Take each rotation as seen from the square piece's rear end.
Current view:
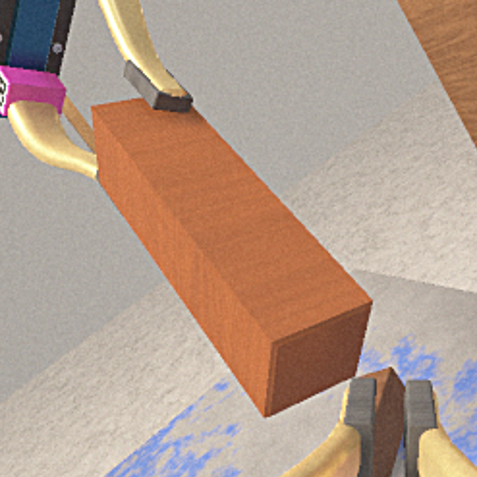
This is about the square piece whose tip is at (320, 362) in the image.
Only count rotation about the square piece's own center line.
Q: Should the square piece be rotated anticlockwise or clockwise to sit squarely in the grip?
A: anticlockwise

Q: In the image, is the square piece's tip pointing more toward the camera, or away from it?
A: toward
